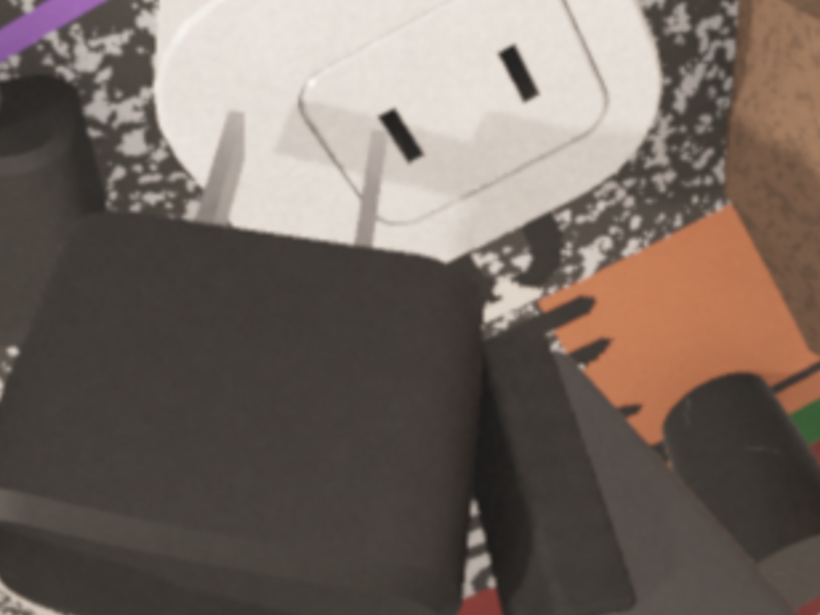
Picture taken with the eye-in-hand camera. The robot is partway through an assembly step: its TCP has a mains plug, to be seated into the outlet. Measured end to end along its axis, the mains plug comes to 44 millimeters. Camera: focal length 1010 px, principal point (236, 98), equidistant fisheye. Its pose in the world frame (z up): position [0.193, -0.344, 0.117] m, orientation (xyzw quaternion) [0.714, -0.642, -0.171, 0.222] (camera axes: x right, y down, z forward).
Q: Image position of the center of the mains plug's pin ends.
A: (306, 143)
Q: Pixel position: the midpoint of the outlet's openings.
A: (460, 105)
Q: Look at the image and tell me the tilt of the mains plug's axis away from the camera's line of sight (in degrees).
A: 45 deg
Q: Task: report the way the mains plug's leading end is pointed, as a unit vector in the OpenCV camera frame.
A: [0.20, -0.65, 0.73]
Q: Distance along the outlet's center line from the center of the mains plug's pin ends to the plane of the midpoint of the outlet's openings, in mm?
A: 4.0 mm
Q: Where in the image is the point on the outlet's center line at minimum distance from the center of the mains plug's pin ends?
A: (470, 129)
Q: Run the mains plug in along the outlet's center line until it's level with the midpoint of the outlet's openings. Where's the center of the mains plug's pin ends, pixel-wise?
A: (302, 118)
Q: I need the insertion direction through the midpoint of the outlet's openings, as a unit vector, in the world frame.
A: [0.00, 0.00, -1.00]
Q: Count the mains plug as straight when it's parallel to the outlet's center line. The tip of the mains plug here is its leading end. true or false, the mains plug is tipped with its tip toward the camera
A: true
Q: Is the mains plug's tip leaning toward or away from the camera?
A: It's leaning toward the camera.
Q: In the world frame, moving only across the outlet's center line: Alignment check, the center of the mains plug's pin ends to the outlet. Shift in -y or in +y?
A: -y
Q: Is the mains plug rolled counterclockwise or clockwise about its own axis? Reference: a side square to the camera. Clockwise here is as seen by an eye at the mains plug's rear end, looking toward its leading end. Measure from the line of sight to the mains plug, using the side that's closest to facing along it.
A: counterclockwise
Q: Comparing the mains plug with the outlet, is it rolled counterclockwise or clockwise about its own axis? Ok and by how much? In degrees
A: clockwise, 33 deg
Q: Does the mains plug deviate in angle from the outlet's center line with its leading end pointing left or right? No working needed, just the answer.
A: right
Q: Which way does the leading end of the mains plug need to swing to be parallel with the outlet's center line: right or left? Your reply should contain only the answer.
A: left
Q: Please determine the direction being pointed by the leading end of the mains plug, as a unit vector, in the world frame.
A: [0.19, -0.21, -0.96]
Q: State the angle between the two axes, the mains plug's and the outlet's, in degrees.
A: 17 deg
